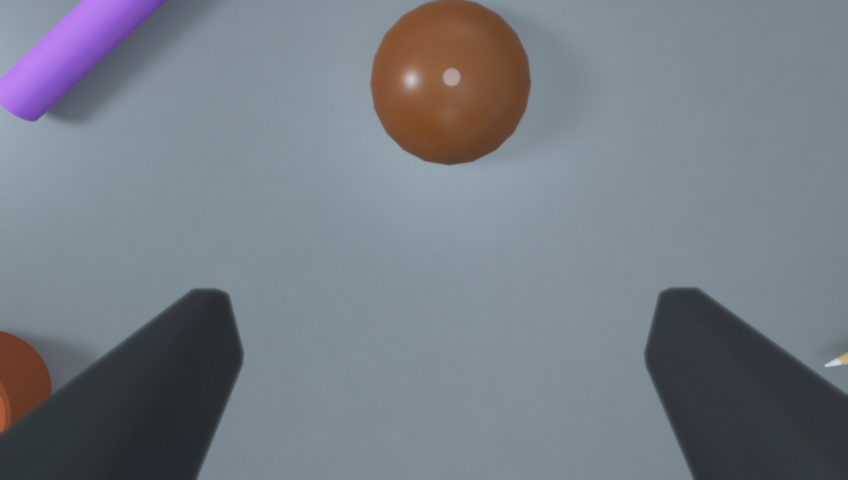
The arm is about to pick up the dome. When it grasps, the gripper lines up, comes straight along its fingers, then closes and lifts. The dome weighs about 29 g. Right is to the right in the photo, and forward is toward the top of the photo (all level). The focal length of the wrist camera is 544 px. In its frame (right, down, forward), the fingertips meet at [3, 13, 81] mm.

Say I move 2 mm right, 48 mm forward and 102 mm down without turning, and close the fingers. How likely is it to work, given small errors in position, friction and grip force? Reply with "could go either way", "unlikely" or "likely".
unlikely
